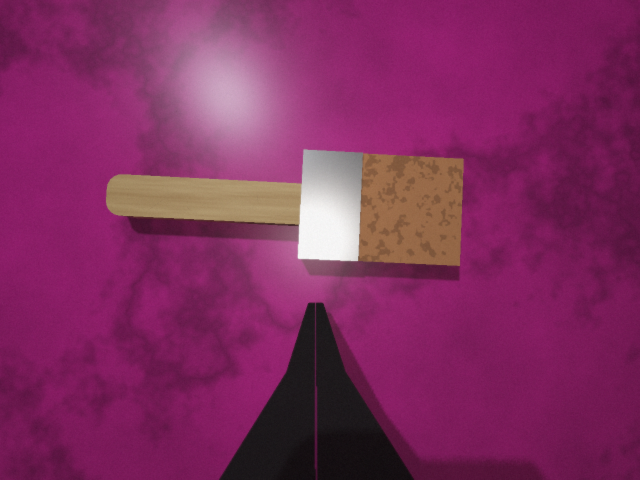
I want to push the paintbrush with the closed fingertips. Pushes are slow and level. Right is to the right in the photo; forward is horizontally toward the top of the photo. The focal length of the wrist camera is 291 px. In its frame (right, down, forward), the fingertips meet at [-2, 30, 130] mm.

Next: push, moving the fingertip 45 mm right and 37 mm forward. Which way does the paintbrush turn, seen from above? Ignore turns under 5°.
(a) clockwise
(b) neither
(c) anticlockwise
c
